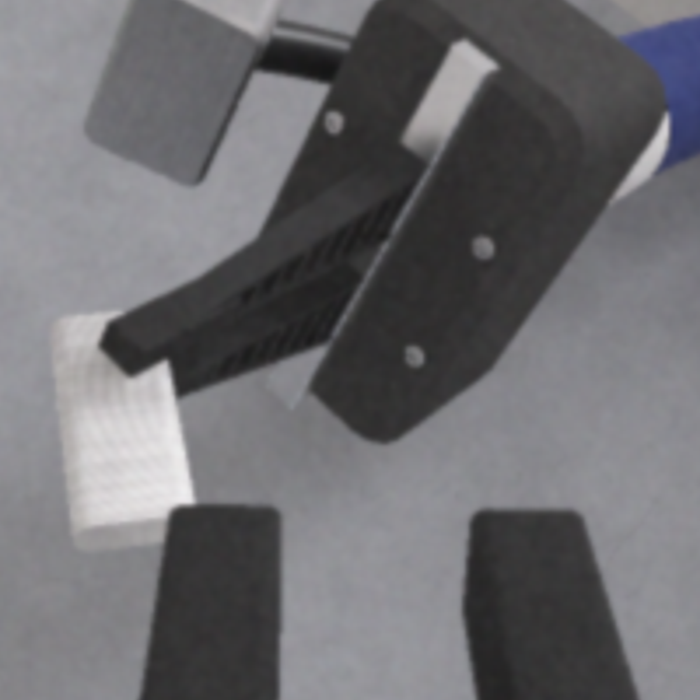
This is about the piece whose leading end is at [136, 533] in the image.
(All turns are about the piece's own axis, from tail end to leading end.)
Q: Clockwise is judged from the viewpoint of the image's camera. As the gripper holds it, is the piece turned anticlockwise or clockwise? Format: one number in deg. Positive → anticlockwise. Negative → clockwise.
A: +18
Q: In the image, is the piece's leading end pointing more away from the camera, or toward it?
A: toward
